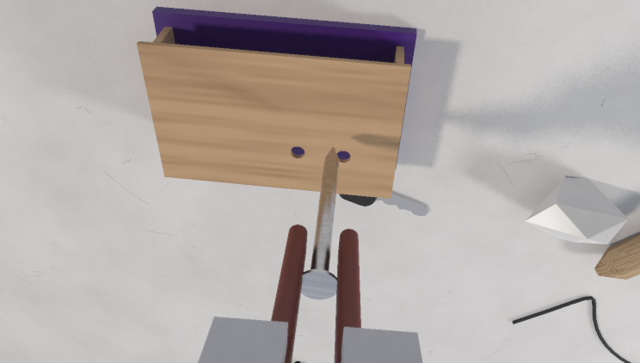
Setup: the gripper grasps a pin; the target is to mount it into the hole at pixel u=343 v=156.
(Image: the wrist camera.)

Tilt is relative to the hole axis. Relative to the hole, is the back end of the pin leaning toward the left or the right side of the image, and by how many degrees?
Toward the right side, 1.7 degrees
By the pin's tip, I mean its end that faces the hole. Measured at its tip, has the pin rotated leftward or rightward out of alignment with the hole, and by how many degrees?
Leftward, 1.7°
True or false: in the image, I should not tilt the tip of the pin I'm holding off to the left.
True
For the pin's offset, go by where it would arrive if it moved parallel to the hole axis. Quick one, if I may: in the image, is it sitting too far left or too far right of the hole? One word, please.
left
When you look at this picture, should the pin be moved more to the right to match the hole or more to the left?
right
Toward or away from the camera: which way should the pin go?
Away from the camera
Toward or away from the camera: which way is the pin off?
Toward the camera
